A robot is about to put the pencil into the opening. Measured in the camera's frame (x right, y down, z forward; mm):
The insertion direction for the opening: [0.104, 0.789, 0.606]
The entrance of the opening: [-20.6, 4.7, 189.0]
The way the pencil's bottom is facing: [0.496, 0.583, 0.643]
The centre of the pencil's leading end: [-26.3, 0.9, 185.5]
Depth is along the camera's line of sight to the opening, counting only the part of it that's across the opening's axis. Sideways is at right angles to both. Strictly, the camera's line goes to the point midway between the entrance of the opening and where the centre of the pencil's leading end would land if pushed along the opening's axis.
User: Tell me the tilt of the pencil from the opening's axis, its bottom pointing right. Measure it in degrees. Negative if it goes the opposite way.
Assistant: 25
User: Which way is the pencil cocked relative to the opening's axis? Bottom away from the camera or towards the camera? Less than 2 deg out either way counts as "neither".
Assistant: away
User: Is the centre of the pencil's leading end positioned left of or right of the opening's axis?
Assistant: left
